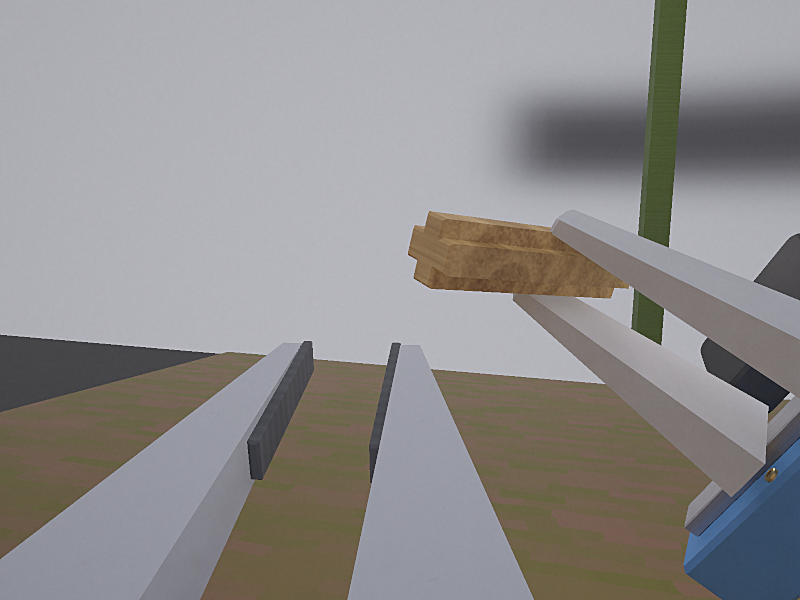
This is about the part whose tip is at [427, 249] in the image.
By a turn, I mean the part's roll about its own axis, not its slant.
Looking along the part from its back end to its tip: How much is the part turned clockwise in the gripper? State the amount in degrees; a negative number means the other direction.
19

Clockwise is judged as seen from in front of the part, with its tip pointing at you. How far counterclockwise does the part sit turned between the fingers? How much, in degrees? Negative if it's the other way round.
19

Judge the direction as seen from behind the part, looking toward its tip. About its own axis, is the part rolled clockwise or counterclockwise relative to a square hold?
clockwise

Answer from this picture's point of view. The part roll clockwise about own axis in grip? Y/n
no
